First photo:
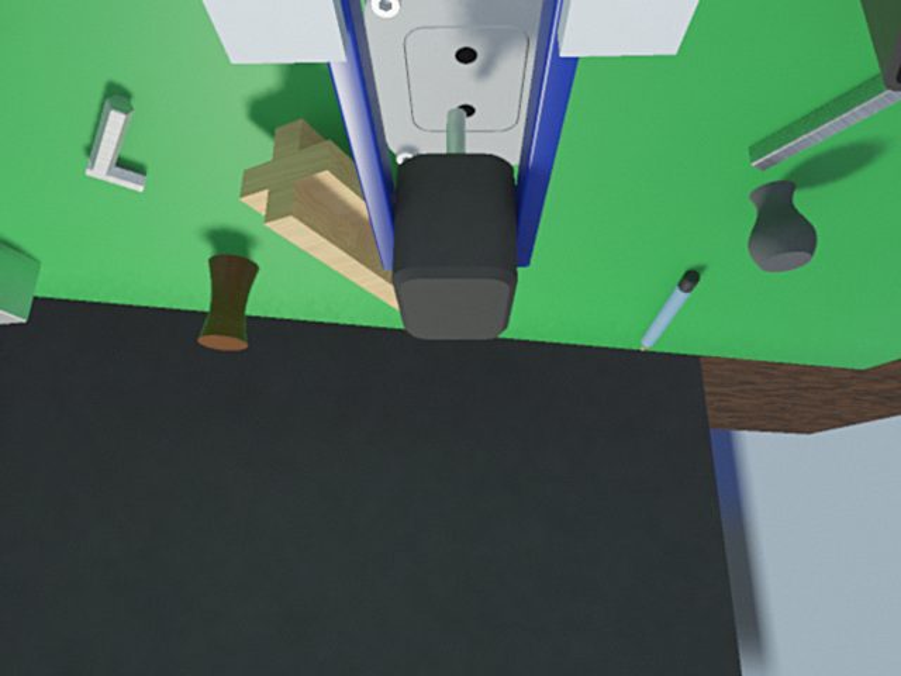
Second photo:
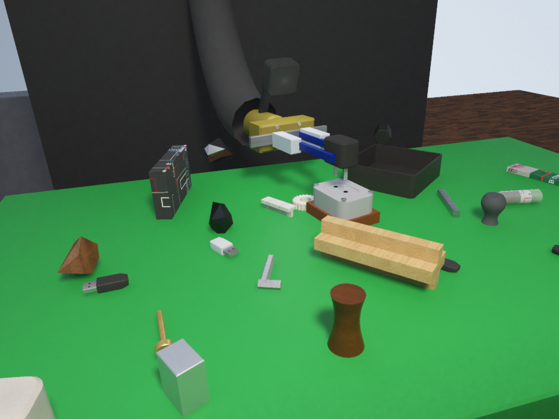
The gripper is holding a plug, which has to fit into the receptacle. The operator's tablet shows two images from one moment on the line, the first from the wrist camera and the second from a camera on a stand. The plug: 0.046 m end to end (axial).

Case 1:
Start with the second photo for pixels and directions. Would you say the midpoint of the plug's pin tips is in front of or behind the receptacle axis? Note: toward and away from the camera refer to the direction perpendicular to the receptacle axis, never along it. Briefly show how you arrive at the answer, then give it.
The second photo: leading end at (340, 177), receptacle at (340, 189)
The first photo: leading end at (456, 139), receptacle at (465, 85)
Let g be the gap along the axis, d the offset away from the second photo's camera, and s the offset to the right in the second photo
s ≈ -0.8 mm
In the second photo it looks 13.2 mm out along the axis: 0.93 g + 0.37 d = 13.2
In the first photo it looks 12.3 mm out along the axis: 0.74 g - 0.53 d + 0.41 s = 12.3
Solving: g = 15.2 mm, d = -2.6 mm
Final answer: In front
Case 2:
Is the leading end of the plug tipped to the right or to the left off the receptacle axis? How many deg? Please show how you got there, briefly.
Leading end at (340, 177)
30 mm back along its center line: (340, 152)
If it were straight, that would be at (341, 152)
The difference has a component of 0.2 px to the left
At about 0.9 px/mm, that's 0.2 / 0.9 = 0.2 mm
Its tail end leans asin(0.2 / 30) = 0° that way
Final answer: 0°
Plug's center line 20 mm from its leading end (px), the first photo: (456, 210)
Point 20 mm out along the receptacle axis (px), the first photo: (465, 152)
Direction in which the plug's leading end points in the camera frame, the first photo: [0.01, -0.94, 0.33]
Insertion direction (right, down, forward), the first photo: [0.01, -0.95, 0.33]
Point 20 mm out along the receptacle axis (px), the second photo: (341, 173)
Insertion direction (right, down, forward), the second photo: [0.03, 0.91, 0.41]
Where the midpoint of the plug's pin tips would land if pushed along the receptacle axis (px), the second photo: (339, 190)
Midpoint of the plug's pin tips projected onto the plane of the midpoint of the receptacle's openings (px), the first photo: (456, 89)
